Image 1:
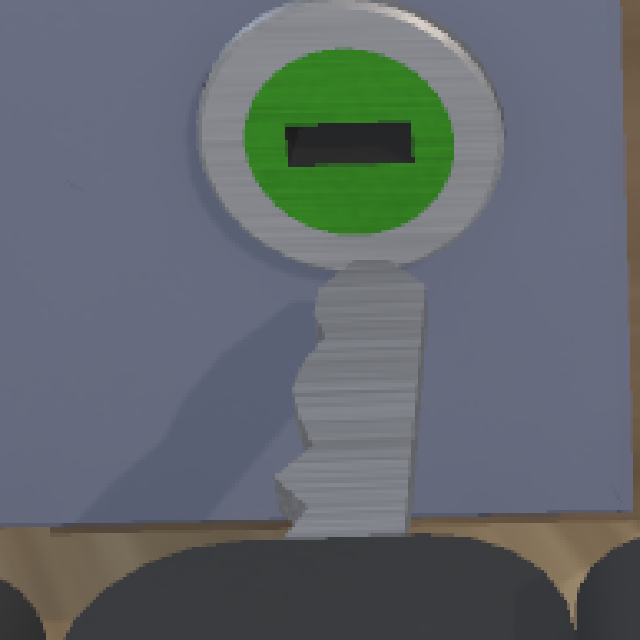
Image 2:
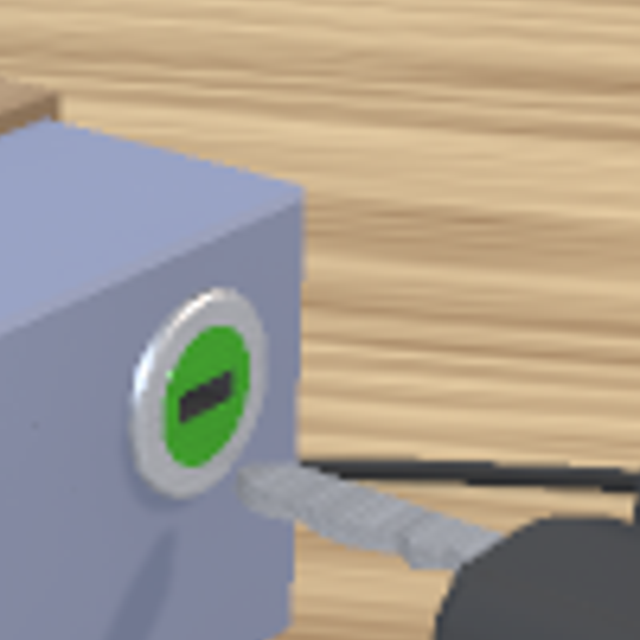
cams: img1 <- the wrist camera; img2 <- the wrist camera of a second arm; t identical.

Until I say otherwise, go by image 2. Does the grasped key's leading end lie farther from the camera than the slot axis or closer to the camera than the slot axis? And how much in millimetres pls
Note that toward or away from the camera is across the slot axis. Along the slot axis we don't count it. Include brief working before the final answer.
Image 2: tip at (242, 478), slot at (206, 396)
Image 1: tip at (371, 275), slot at (349, 144)
Let g be the gap along the axis, d the offset away from image 2's camera, and s the offset downward in image 2
s ≈ 6.2 mm
In image 2 it looks 5.3 mm out along the axis: 0.84 g + 0.55 d - 0.01 s = 5.3
In image 1 it looks 3.2 mm across the axis (right is positive): 0.98 d - 0.21 s = 3.2
Solving: g = 3.4 mm, d = 4.6 mm
Final answer: 4.6 mm farther
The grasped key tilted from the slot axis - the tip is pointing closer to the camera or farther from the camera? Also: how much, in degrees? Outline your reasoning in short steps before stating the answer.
If it were straight, the grasped key would be seen about 58° from end-on
It's seen about 60° from end-on
Its tail end leans 60 - 58 = 2° farther from the camera, so its tip points closer to the camera
Final answer: 2° closer
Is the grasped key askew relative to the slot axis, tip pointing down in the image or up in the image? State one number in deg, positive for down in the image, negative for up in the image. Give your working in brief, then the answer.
Tip at (242, 478)
30 mm back along its center line: (526, 575)
If it were straight, that would be at (523, 569)
The difference has a component of 4.9 px down in the image
At about 11.6 px/mm, that's 4.9 / 11.6 = 0.4 mm
Its tail end leans asin(0.4 / 30) = 1° that way, so its tip points up in the image
Final answer: -1
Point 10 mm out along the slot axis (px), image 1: (330, 225)
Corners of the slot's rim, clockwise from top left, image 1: (284, 124), (410, 121), (414, 163), (288, 166)
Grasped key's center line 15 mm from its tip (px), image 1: (351, 424)
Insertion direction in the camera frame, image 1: [0.00, -0.43, 0.91]
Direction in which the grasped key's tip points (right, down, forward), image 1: [-0.02, -0.45, 0.89]
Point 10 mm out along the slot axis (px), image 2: (296, 424)
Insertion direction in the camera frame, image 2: [-0.80, -0.25, 0.55]
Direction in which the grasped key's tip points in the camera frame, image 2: [-0.81, -0.26, 0.52]
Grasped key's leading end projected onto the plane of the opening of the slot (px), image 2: (212, 468)
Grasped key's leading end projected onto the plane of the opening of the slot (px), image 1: (376, 247)
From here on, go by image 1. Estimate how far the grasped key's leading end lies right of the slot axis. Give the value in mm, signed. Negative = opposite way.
3.0
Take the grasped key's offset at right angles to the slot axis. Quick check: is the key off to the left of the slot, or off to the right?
It's off to the right.
